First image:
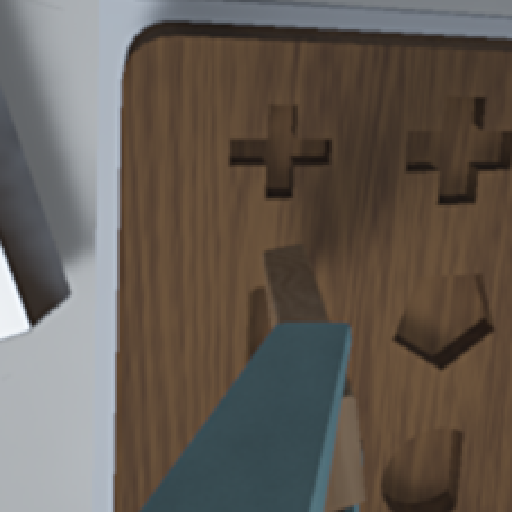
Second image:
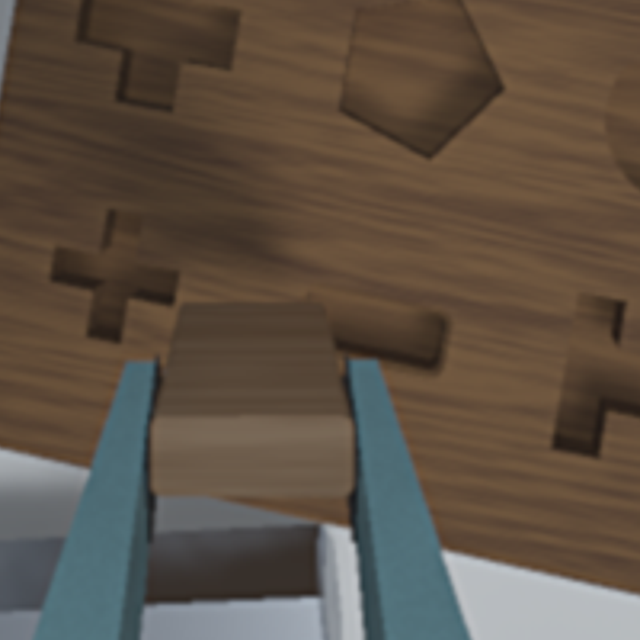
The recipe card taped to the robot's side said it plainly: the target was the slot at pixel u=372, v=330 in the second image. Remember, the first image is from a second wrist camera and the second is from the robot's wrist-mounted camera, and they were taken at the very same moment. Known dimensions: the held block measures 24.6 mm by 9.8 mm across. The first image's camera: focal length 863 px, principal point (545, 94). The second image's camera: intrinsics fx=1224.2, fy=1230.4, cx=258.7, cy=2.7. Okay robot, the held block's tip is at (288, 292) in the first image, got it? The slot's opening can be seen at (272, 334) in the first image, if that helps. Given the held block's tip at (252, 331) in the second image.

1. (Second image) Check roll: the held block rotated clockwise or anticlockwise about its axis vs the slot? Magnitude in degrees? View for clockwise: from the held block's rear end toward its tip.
10° anticlockwise
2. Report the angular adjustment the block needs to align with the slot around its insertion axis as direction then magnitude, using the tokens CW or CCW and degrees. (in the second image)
CW 10
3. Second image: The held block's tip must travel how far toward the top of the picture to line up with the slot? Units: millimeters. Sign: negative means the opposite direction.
-4.0
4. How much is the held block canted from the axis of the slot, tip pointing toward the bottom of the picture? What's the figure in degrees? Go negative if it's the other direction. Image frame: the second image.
-1
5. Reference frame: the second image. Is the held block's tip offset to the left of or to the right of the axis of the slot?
Left
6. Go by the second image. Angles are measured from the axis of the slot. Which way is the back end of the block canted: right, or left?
It's canted right.
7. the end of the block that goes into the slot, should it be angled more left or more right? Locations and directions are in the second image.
right
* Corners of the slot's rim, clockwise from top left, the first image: (252, 289), (295, 286), (290, 377), (248, 382)
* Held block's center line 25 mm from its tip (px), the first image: (306, 355)
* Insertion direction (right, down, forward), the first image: [-0.41, -0.20, 0.89]
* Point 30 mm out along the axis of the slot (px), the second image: (365, 379)
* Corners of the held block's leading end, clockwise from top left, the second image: (178, 301), (325, 301), (325, 360), (178, 360)
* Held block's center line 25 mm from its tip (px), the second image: (252, 377)
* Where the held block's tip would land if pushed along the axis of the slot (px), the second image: (266, 304)
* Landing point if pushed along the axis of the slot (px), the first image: (278, 262)
